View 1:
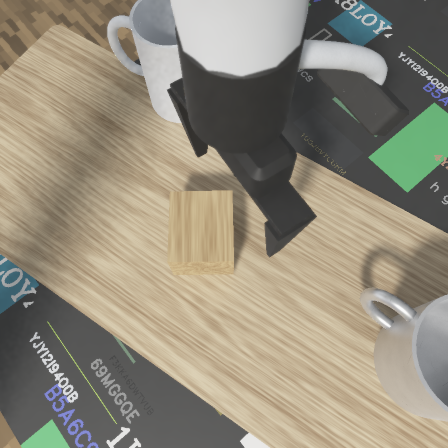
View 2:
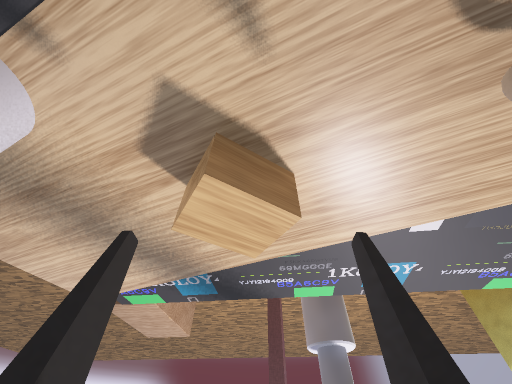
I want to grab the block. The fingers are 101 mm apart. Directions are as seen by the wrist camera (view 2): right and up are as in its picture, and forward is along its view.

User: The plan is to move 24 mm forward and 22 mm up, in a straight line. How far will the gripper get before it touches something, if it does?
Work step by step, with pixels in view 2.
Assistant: Path of the gripper's tip: (243, 236) to (246, 188)
Height above the table: 77 mm to 44 mm
Nothing is in the way.
Answer: All the way
